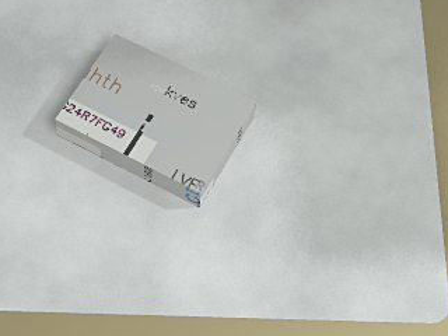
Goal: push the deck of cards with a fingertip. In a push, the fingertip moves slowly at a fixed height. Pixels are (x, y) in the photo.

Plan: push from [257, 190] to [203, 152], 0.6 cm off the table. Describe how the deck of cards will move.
It slides along with almost no turn.
